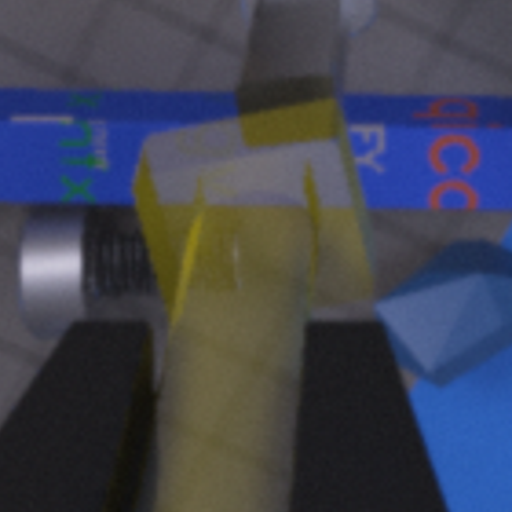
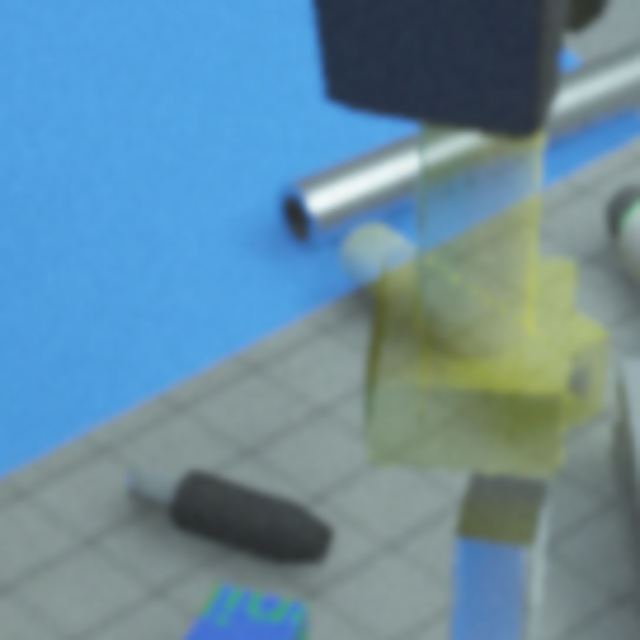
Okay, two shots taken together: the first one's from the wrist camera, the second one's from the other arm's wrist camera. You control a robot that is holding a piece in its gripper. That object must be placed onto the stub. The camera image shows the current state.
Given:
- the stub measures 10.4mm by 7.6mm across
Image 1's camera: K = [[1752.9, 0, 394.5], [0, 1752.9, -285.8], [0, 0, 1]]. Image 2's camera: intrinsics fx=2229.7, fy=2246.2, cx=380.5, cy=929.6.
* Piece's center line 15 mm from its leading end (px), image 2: (475, 256)
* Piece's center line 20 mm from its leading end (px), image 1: (243, 306)
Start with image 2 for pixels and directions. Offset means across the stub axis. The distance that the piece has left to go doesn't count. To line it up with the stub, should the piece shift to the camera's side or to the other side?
the camera's side
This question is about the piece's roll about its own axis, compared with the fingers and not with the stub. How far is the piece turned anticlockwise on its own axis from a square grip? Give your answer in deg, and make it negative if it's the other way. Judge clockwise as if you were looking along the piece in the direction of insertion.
12
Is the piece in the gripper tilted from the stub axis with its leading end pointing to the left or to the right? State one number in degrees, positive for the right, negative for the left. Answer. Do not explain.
0
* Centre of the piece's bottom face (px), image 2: (469, 403)
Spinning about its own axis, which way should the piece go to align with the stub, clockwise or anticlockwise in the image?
It should go clockwise.
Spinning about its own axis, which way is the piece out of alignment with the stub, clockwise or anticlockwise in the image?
It's out anticlockwise.
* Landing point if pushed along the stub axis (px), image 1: (268, 147)
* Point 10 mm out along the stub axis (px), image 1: (279, 158)
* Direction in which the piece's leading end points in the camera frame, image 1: [0.00, -0.25, 0.97]
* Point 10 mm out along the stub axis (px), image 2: (507, 417)
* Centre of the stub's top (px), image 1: (287, 111)
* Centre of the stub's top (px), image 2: (502, 508)
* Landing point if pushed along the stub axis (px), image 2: (465, 486)
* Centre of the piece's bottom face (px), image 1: (260, 191)
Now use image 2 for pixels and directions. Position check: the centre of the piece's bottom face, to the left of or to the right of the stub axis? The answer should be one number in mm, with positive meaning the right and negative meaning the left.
-3.5
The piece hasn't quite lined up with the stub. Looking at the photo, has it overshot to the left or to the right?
It has overshot to the left.
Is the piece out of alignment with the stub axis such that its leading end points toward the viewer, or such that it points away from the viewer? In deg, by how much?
Away, 1°
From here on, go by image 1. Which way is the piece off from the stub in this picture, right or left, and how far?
Left, 1.3 mm
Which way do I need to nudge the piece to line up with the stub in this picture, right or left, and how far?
Right, 1.3 mm
